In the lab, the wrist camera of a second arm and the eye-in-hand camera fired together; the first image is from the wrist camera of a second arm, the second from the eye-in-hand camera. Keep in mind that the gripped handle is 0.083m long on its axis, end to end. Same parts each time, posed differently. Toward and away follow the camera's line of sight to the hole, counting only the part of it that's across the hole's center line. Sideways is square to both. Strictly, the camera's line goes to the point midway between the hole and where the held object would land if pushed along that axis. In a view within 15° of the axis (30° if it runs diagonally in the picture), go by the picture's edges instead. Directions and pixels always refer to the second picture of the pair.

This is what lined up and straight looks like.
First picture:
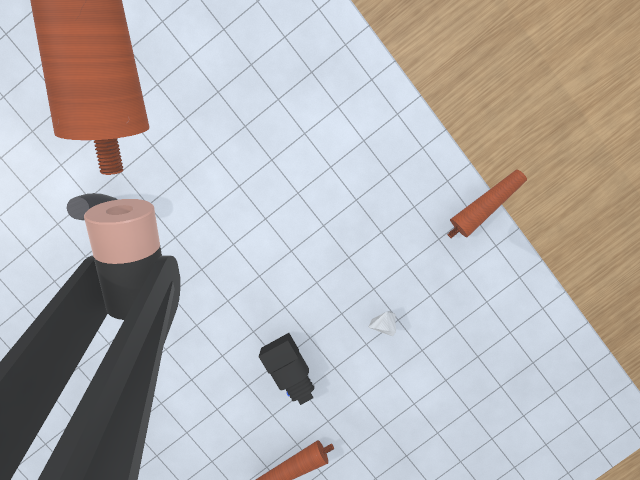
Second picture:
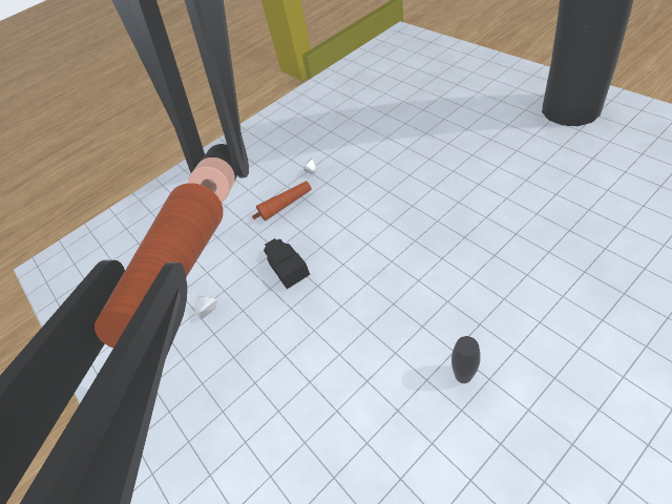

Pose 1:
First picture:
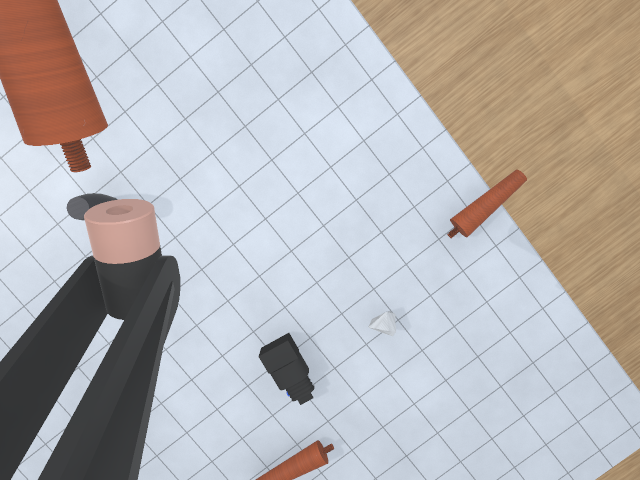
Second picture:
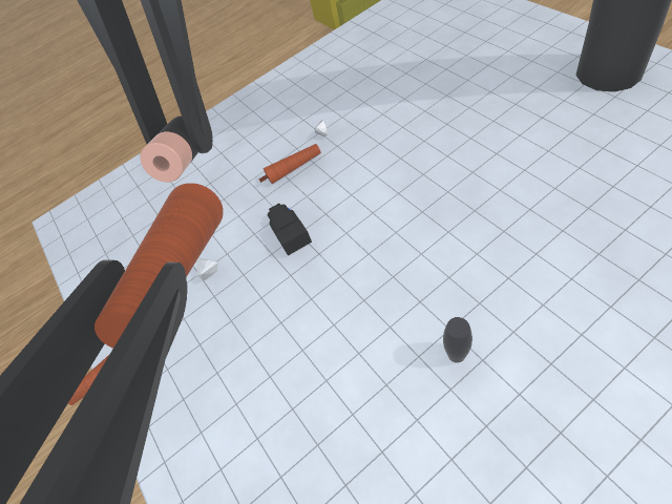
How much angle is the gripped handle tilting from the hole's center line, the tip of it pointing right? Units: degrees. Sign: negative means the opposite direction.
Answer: 0

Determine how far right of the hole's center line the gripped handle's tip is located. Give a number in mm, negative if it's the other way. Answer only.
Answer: 21

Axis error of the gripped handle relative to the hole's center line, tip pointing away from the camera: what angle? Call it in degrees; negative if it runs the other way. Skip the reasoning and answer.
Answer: 7
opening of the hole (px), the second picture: (161, 163)
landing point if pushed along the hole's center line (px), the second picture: (207, 188)
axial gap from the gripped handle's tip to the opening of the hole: 7 mm

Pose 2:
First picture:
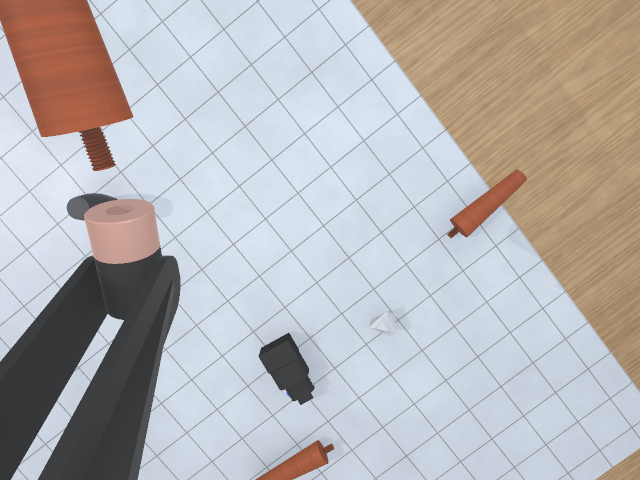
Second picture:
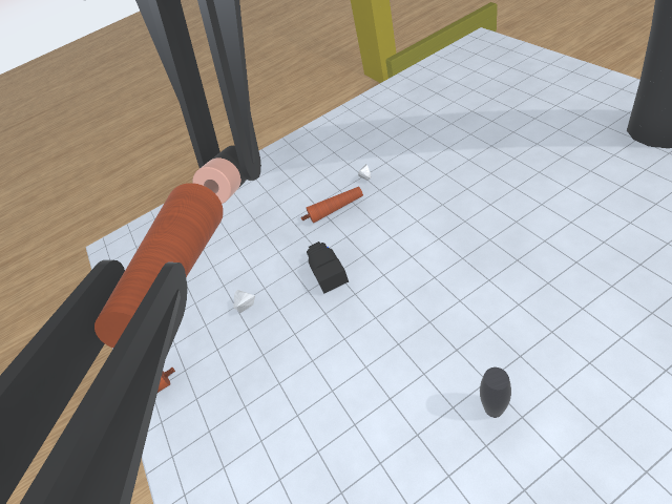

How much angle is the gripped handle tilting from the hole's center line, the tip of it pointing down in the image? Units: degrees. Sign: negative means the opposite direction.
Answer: -8

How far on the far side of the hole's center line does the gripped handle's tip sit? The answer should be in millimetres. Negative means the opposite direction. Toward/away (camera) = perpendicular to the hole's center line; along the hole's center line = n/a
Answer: -2

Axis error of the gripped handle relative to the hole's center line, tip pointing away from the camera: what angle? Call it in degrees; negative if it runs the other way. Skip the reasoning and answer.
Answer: 8
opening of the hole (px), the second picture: (211, 186)
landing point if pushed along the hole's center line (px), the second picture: (214, 185)
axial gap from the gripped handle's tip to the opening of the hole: 12 mm

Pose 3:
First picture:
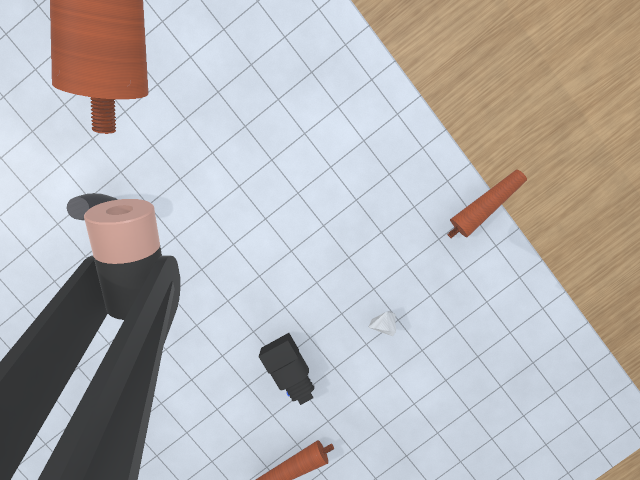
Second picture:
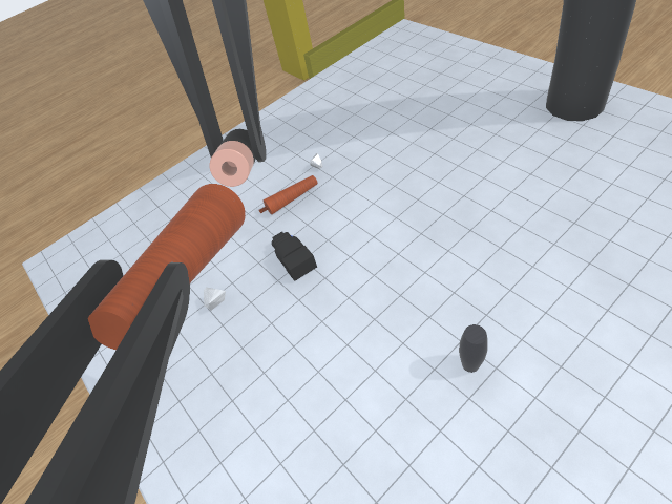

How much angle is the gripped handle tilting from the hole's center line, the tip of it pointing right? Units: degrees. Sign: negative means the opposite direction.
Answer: 8

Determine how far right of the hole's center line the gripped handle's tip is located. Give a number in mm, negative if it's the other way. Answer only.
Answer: 5

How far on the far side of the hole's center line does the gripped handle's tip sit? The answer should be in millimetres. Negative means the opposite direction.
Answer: 2

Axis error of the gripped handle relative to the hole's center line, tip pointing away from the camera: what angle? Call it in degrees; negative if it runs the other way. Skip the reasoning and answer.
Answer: -5
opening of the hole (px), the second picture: (229, 168)
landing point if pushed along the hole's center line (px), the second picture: (238, 178)
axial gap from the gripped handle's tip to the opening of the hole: 21 mm

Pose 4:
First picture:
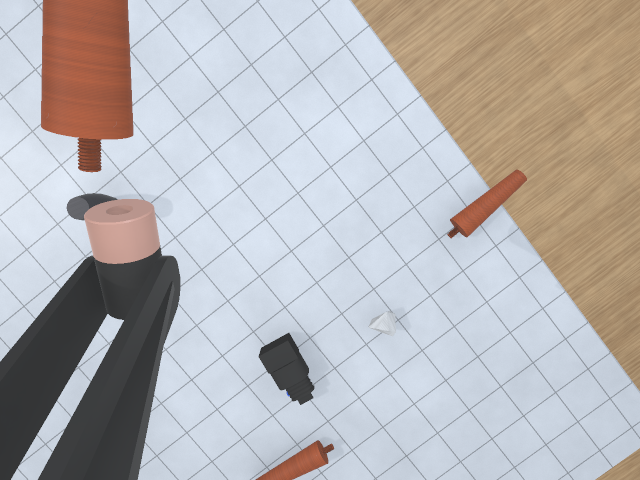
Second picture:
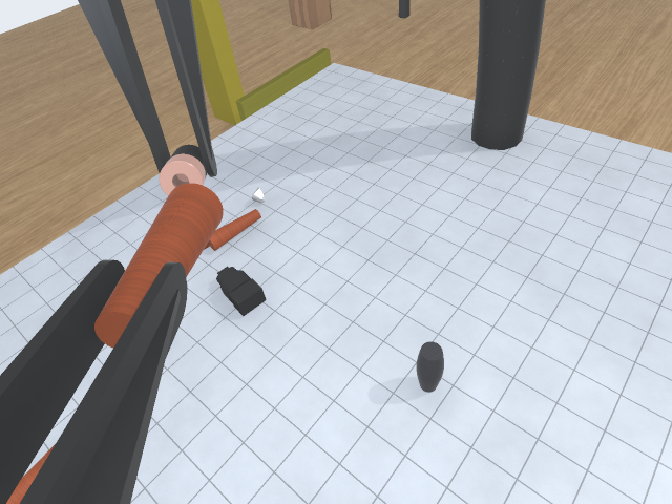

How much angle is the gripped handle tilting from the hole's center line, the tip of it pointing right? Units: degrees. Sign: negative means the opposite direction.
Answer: 5

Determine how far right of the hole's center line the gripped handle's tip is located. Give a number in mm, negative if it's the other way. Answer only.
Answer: 10

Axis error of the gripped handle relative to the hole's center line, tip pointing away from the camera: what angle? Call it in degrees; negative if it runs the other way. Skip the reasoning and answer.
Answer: -9
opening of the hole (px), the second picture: (180, 181)
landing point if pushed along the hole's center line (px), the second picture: (204, 189)
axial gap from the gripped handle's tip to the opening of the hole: 10 mm

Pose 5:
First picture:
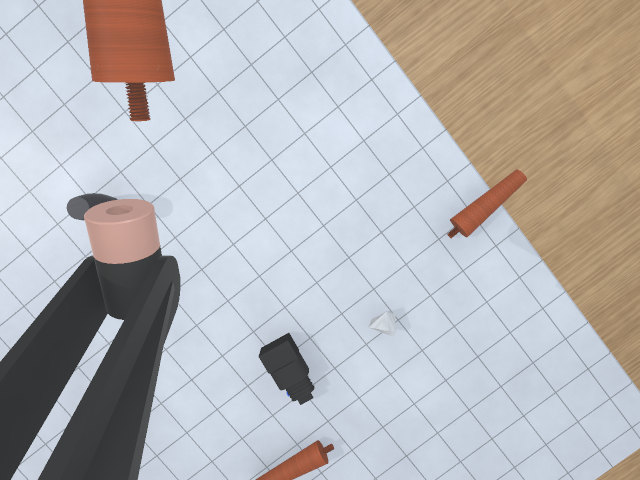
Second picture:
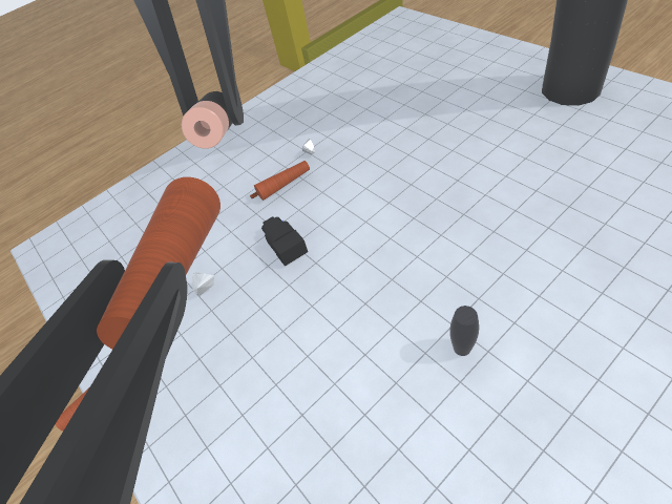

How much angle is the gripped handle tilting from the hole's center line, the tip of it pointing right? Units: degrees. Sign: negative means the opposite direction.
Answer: -1

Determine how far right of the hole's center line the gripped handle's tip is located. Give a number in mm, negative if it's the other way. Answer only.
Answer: 1

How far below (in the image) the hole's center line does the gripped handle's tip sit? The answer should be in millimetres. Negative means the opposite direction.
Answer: 19

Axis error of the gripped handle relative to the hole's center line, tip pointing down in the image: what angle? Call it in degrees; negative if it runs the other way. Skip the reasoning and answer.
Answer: -3
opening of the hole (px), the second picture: (202, 128)
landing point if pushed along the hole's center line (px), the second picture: (210, 170)
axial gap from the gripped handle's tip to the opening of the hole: 21 mm
